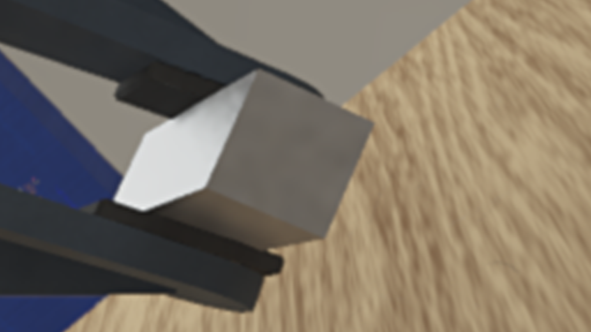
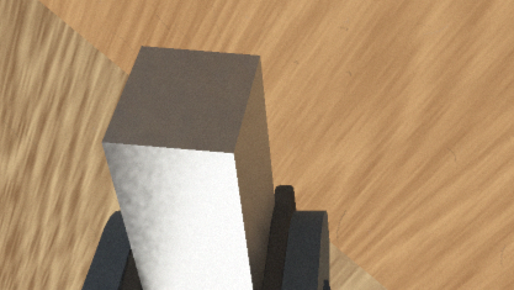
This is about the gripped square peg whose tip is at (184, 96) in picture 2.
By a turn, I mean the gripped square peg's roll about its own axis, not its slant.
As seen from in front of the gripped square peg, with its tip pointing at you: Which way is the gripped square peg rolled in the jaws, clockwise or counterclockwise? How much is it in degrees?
5° clockwise

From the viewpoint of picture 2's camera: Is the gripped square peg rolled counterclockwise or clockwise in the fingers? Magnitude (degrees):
5° clockwise

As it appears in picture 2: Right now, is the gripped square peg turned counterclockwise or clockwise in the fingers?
Clockwise

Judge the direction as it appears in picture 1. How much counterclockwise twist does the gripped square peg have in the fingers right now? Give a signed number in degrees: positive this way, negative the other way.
-5
